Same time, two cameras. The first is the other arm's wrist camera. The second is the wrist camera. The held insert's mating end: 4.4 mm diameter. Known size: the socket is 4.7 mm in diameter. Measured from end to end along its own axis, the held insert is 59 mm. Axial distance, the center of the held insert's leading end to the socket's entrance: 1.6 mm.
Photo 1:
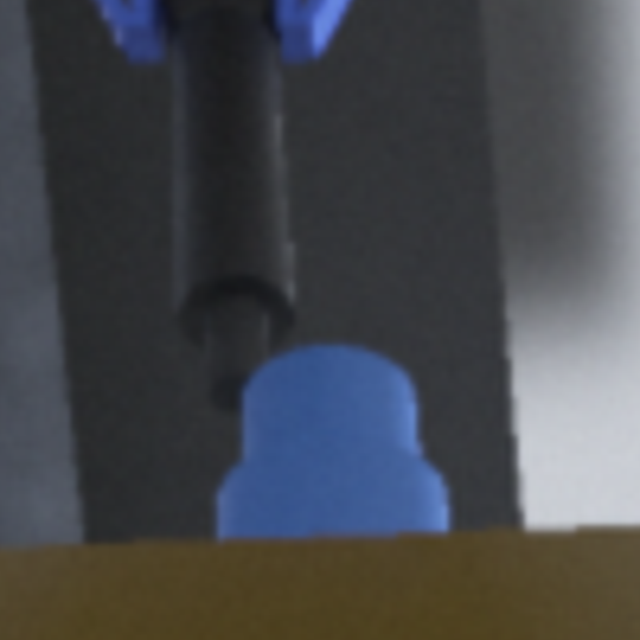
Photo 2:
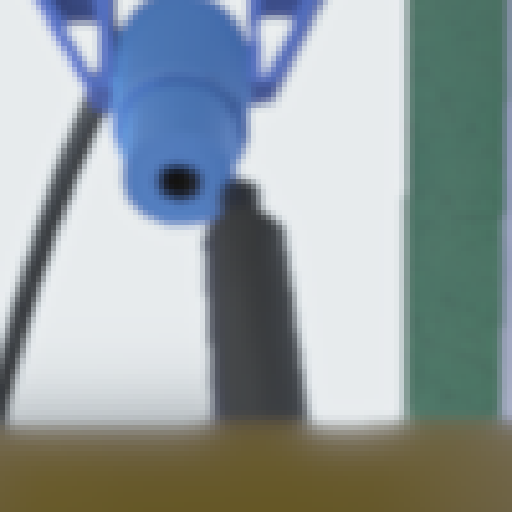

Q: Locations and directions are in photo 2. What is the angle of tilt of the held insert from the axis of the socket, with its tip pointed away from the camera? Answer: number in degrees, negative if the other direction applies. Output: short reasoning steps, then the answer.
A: If it were straight, the held insert would be seen about 38° from end-on
It's seen about 38° from end-on
Its rear end leans 38 - 38 = 0°
So: 0

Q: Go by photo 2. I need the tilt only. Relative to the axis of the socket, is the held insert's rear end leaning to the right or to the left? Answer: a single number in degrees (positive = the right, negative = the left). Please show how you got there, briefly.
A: Tip at (240, 194)
20 mm back along its center line: (253, 337)
If it were straight, that would be at (244, 338)
The difference has a component of 9.2 px to the right
At about 11.53 px/mm, that's 9.2 / 11.53 = 0.8 mm
Its rear end leans asin(0.8 / 20) = 2° that way, so its tip points to the left
So: 2

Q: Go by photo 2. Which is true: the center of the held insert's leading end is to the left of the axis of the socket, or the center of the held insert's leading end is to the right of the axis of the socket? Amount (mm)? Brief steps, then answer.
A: Tip at (240, 194), socket at (179, 182)
Gap along the axis ≈ 1.6 mm
Pushed straight in, it lands at (240, 184)
Its miss has a component of 61.0 px to the right
Scale that way ≈ 10.17 px/mm
Offset = 61.0 / 10.17 = 6.0 mm
So: 6.0 mm right
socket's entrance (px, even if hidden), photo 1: (328, 405)
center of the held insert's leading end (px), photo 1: (239, 394)
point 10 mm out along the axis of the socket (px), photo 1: (324, 297)
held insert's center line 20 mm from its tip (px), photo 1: (230, 194)
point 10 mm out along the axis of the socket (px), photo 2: (177, 249)
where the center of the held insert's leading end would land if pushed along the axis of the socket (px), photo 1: (239, 412)

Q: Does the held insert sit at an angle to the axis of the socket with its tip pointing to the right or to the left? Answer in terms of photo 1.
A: right

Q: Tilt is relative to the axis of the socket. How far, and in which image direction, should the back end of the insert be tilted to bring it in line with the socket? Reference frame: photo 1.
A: 2° to the right
